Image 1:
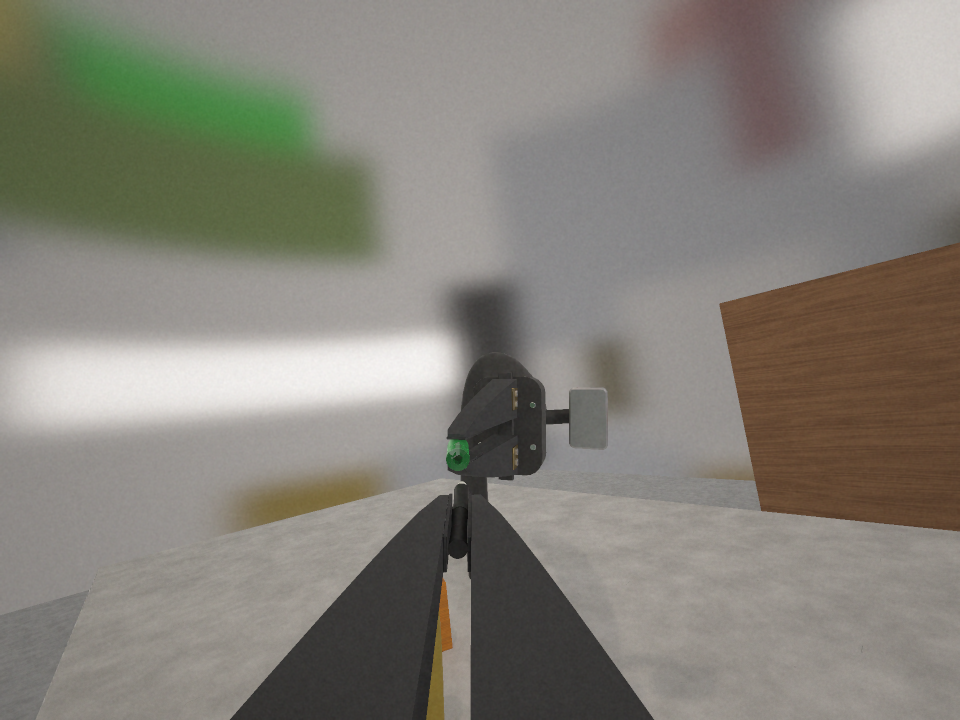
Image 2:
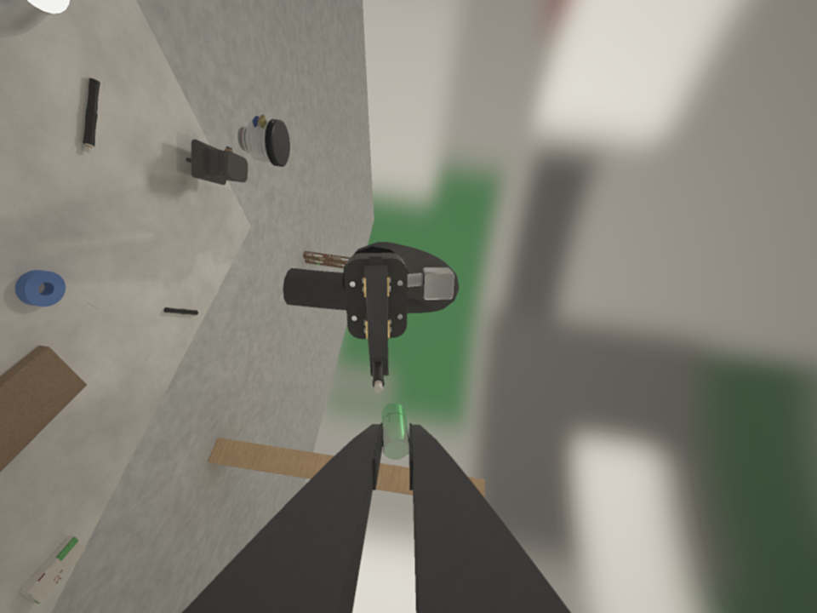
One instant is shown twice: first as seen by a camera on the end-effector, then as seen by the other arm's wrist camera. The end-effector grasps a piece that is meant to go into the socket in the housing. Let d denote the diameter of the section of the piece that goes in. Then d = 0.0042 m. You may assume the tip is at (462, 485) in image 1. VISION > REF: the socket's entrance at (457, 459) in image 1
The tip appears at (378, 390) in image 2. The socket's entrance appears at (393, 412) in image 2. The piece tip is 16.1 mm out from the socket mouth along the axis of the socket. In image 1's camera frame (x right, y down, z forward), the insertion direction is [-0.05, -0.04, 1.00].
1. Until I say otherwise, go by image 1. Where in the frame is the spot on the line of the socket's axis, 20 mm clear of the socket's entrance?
(457, 473)
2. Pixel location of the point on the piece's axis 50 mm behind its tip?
(458, 544)
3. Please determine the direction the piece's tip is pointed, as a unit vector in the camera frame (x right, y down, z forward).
[-0.02, -0.05, 1.00]
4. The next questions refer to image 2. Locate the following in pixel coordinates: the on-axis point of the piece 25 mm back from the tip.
(377, 365)
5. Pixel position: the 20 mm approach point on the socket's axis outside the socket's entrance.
(391, 388)
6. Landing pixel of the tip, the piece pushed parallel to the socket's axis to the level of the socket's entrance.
(378, 410)
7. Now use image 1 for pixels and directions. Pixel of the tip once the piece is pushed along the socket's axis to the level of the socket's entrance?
(461, 473)
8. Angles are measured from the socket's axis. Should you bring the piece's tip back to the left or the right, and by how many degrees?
The left, 1.8°
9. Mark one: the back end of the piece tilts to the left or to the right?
left
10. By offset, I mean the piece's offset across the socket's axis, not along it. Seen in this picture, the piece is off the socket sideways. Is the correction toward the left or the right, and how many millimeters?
Toward the left, 2 mm
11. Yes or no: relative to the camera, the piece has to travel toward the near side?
Yes
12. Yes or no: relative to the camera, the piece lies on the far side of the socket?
Yes
